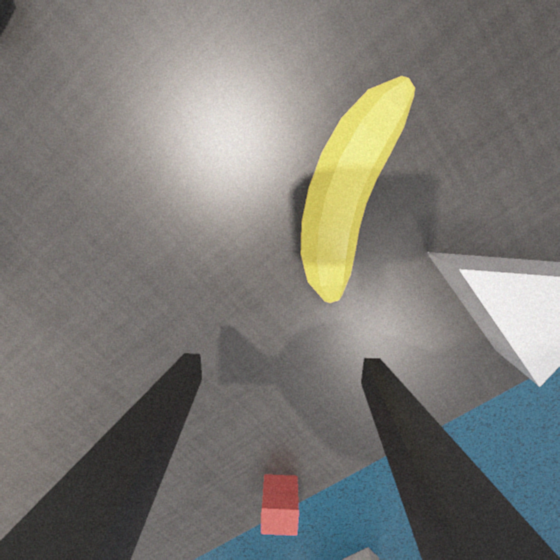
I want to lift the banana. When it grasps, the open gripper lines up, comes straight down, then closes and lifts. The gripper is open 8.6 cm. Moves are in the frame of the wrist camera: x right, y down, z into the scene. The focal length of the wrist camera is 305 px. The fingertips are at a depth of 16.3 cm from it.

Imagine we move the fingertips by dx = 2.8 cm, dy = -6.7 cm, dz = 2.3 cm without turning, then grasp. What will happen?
It's held firmly, and lifts cleanly.
